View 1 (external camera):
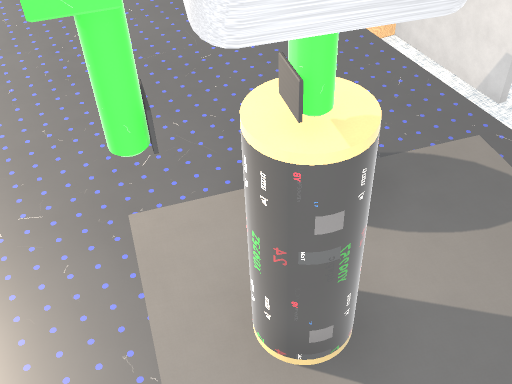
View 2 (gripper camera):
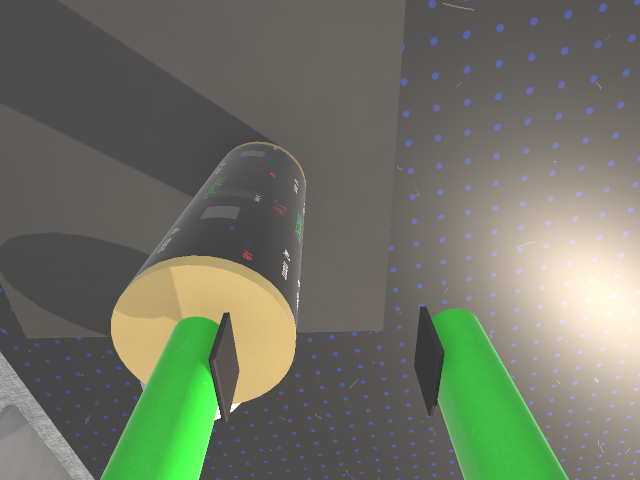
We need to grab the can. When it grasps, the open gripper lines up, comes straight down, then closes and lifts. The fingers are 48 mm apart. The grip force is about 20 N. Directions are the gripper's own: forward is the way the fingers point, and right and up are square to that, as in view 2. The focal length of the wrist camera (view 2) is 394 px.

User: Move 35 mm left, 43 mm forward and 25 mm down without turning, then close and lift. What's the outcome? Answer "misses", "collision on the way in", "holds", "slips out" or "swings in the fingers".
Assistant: collision on the way in

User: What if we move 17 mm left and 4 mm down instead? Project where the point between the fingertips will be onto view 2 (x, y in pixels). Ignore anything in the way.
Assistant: (262, 352)

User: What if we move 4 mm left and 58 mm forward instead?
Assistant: (311, 238)
